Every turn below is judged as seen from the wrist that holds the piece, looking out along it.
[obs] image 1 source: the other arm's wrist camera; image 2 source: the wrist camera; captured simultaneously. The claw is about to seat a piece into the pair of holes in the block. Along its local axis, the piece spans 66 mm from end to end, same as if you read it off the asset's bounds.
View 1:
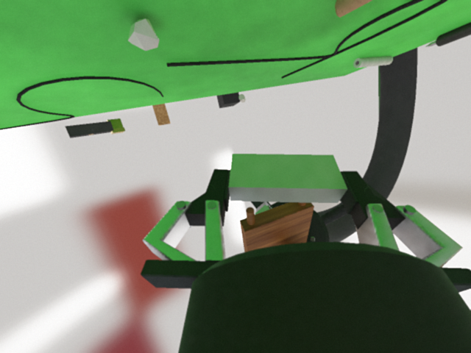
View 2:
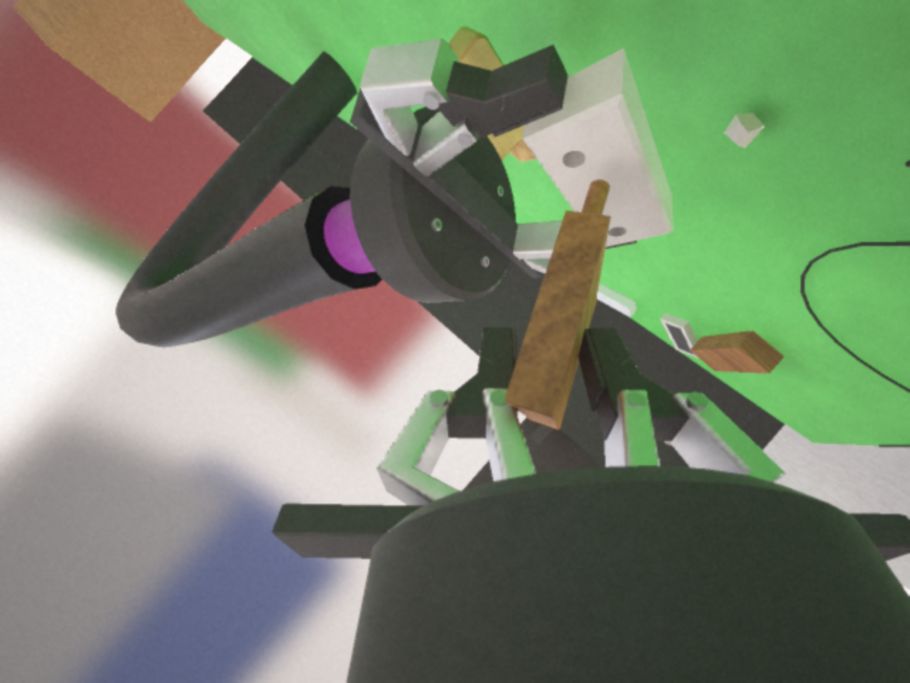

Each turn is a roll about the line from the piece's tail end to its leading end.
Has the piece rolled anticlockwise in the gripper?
yes
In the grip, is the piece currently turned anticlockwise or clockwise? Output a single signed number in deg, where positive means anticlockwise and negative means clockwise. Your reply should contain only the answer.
14
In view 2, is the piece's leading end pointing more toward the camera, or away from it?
away
